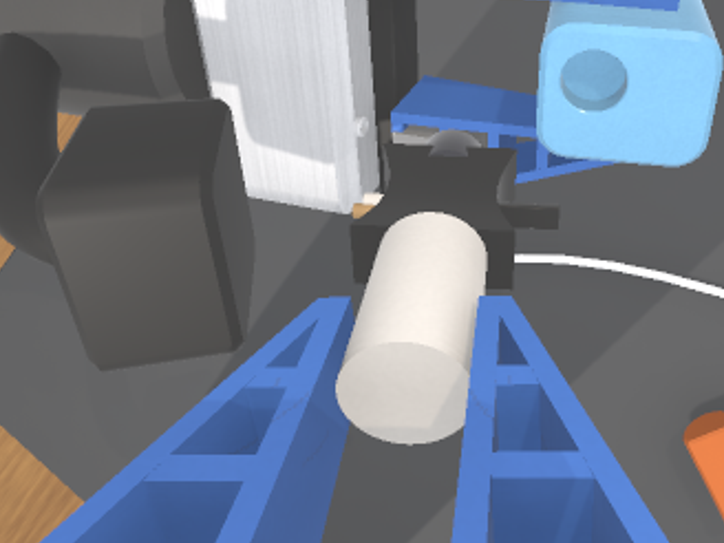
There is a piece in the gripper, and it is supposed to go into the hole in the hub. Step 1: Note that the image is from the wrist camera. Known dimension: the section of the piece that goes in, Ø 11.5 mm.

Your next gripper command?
Tilt the piece's tail end 5° to the left and 4° away from the viewer, pivoting on its tip. Shift the piece 23.0 mm to the right and 12.2 mm toward the viewer. Then guide it straight in.
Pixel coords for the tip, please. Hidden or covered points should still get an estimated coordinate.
[453, 156]
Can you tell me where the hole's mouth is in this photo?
[593, 82]
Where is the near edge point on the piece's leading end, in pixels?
[457, 130]
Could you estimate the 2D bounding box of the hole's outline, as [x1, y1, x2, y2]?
[560, 51, 627, 112]
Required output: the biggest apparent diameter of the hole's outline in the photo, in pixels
67
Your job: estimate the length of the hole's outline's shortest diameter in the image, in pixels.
61
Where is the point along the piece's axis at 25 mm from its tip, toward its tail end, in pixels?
[438, 232]
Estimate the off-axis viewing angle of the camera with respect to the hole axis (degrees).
24
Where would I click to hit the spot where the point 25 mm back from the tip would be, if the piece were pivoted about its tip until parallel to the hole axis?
[422, 238]
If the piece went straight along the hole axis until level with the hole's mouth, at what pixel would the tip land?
[469, 112]
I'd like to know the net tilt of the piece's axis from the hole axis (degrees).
6
